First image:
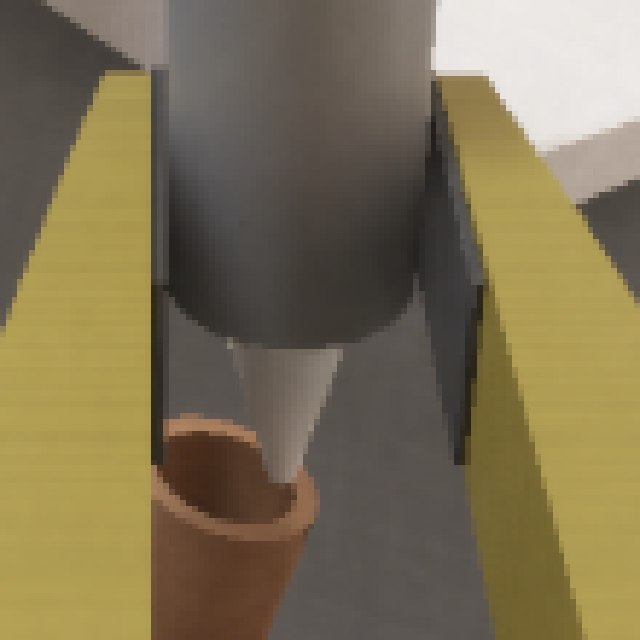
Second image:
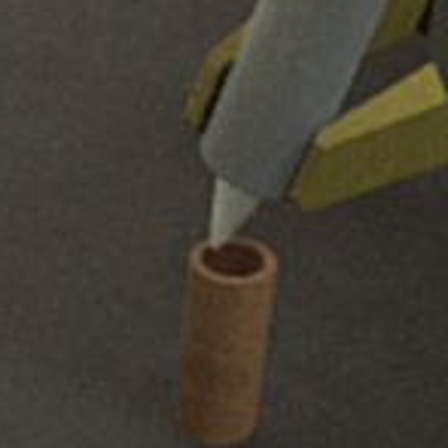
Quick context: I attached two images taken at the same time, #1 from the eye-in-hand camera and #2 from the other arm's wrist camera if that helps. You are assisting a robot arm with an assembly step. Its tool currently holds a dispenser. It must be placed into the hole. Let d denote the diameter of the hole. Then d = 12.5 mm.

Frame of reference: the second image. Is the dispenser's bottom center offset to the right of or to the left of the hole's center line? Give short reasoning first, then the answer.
Bottom at [215, 244], hole at [233, 259]
Gap along the axis ≈ 1.5 mm
Pushed straight in, it lands at [214, 250]
Its miss has a component of 19.3 px to the left
Scale that way ≈ 5.24 px/mm
Offset = 19.3 / 5.24 = 3.7 mm
Answer: left
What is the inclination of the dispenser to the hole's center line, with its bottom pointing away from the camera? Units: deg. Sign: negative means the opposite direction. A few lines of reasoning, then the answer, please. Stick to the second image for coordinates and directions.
If it were straight, the dispenser would be seen about 58° from end-on
It's seen about 53° from end-on
Its upper end leans 58 - 53 = 5° nearer to the camera, so its bottom points further from the camera
Answer: 5
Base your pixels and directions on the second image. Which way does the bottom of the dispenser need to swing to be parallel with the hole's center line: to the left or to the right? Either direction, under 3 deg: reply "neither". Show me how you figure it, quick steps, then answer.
Bottom at [215, 244]
50 mm back along its center line: [310, 29]
If it were straight, that would be at [236, 1]
The difference has a component of 75.6 px to the right
At about 5.75 px/mm, that's 75.6 / 5.75 = 13.1 mm
Its upper end leans asin(13.1 / 50) = 15° that way, so its bottom points to the left
Answer: right
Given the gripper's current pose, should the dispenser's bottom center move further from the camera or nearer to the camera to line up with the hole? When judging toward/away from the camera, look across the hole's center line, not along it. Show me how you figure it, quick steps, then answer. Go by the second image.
The second image: bottom at [215, 244], hole at [233, 259]
The first image: bottom at [281, 475], hole at [225, 476]
Let g be the gap along the axis, d the offset away from the second image's camera, and s the offset to the right in the second image
s ≈ -3.7 mm
In the second image it looks 2.6 mm out along the axis: 0.84 g + 0.54 d = 2.6
In the first image it looks 1.8 mm out along the axis: 0.83 g - 0.38 d - 0.41 s = 1.8
Solving: g = 1.5 mm, d = 2.5 mm
Answer: nearer
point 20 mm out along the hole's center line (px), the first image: [297, 282]
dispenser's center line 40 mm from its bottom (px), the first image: [298, 61]
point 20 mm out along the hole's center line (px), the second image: [242, 168]
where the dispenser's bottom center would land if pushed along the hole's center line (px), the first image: [276, 489]
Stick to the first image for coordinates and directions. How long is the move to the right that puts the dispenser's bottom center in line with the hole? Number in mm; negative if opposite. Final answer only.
-4.3
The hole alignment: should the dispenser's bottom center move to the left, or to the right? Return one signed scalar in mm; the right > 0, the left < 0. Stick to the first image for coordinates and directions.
-4.3
